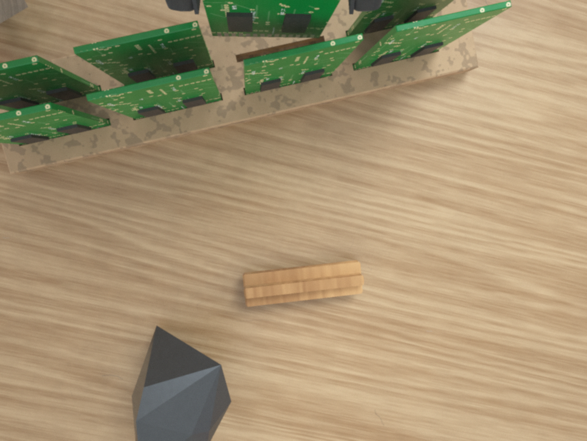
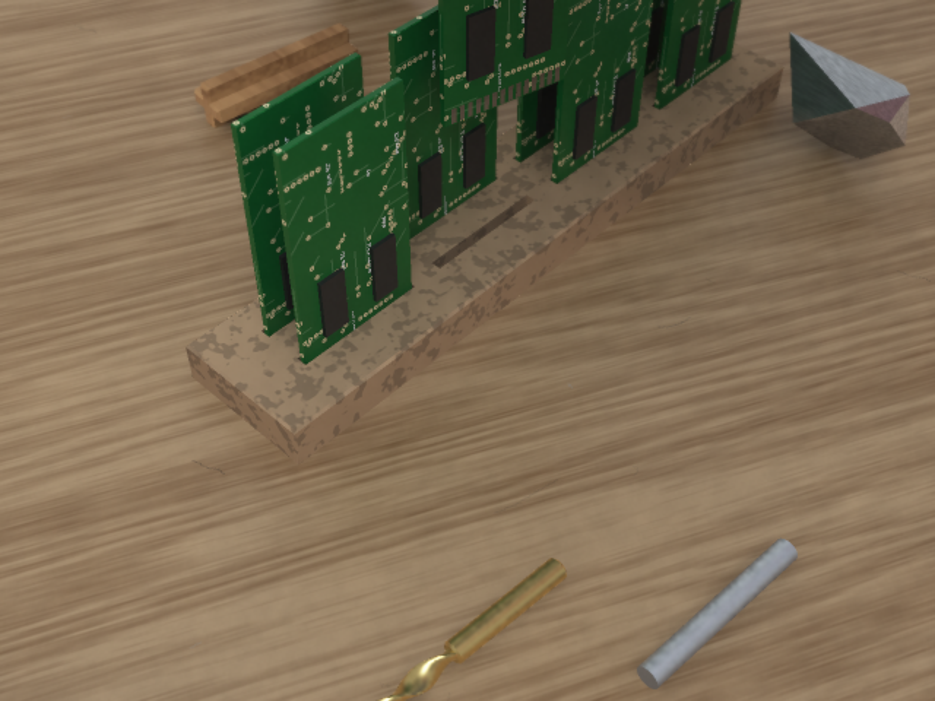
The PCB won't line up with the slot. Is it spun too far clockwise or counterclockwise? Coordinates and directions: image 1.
It's spun 13° too far clockwise.

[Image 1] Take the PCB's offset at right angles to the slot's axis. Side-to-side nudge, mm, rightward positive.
6.0 mm

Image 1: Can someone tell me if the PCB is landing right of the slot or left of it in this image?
It's landing left of it.

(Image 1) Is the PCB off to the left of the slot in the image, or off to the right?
It's off to the left.

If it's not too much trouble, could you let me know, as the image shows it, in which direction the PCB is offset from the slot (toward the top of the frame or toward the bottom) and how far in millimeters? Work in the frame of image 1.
Toward the bottom of the frame, 2.5 mm

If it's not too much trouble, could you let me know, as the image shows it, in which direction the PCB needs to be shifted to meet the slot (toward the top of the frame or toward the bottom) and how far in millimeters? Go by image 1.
Toward the top of the frame, 2.5 mm
